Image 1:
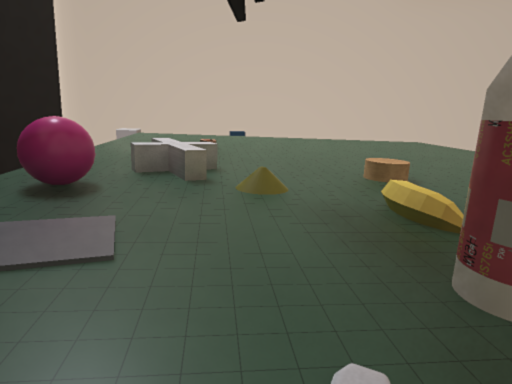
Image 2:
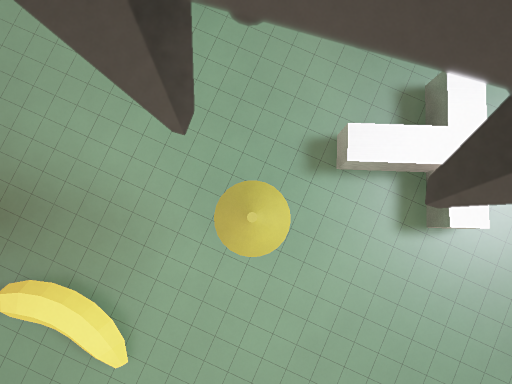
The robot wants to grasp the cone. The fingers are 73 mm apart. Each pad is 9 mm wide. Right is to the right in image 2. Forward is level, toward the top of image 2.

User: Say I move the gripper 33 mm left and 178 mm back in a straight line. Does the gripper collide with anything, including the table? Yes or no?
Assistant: No
